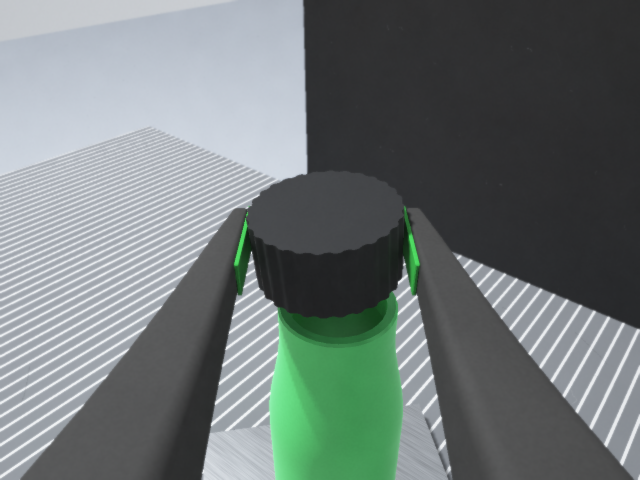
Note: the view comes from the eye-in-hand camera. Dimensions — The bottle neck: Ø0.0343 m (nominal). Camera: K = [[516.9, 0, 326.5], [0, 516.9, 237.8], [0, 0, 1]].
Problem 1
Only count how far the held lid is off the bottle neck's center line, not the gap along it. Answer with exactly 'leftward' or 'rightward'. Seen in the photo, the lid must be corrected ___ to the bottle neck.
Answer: rightward
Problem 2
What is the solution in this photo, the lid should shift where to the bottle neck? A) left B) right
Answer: B
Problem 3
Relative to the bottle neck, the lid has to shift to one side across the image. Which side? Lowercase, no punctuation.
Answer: right
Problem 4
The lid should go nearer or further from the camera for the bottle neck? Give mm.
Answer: Nearer, 1 mm.
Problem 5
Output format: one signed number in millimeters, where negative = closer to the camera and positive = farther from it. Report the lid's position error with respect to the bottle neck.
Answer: 1
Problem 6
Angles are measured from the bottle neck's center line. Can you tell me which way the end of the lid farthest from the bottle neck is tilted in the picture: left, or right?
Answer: Left
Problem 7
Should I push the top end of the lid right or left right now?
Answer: Right
